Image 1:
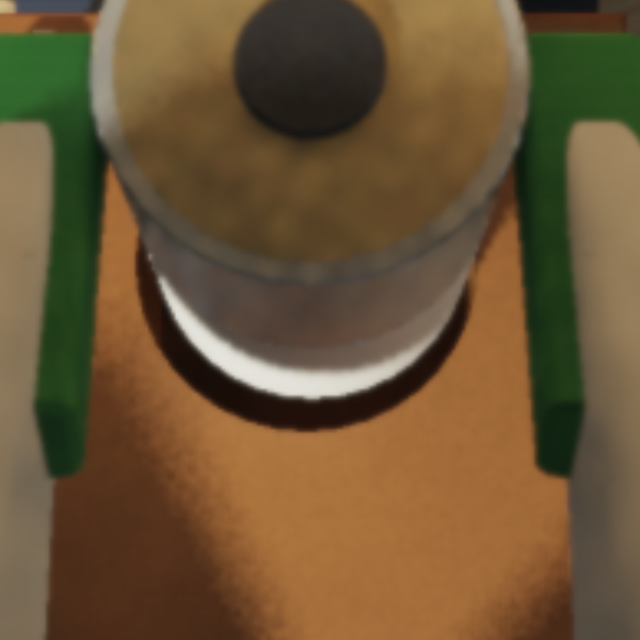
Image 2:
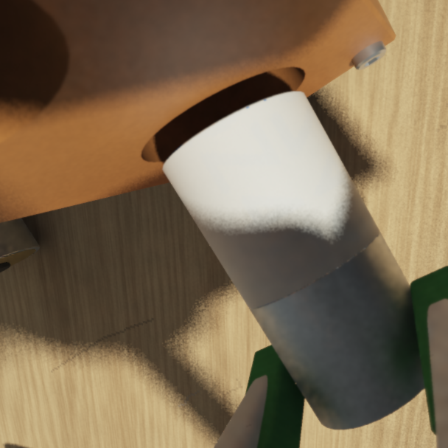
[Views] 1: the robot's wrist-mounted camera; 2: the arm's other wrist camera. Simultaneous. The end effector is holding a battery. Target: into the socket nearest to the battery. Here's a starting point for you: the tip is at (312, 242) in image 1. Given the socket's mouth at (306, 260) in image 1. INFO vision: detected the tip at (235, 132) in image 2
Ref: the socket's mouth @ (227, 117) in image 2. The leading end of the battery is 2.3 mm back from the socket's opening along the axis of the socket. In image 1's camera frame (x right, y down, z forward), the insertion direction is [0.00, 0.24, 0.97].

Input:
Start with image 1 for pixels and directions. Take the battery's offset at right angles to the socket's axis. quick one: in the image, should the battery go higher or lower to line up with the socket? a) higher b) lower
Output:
b
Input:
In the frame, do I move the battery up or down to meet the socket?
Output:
down
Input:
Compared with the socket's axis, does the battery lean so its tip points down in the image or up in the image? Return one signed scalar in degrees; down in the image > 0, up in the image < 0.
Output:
0
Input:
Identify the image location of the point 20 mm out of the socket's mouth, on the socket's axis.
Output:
(305, 207)
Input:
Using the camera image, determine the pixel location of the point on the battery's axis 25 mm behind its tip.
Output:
(311, 169)
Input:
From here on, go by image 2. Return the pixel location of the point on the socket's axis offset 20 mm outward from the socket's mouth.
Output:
(290, 225)
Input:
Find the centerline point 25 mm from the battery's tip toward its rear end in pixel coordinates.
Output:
(311, 262)
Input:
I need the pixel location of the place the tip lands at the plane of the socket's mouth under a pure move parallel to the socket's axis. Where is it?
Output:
(227, 119)
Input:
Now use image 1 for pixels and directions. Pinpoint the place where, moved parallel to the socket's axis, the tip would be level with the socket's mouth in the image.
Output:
(312, 247)
